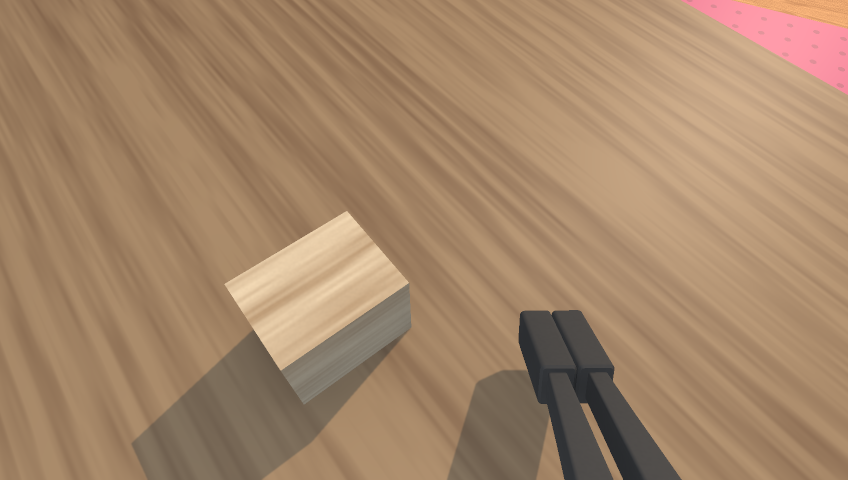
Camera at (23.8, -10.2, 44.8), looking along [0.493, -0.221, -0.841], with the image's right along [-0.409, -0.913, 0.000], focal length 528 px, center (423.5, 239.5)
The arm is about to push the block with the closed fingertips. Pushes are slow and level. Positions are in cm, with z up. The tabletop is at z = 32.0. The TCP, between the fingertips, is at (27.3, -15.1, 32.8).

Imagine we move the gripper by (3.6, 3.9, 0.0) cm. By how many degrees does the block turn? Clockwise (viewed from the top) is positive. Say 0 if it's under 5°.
-33

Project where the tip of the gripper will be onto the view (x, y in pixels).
(346, 265)

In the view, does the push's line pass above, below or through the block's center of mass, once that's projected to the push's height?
Above it

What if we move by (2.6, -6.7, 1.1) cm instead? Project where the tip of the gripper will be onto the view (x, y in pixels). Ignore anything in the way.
(714, 138)
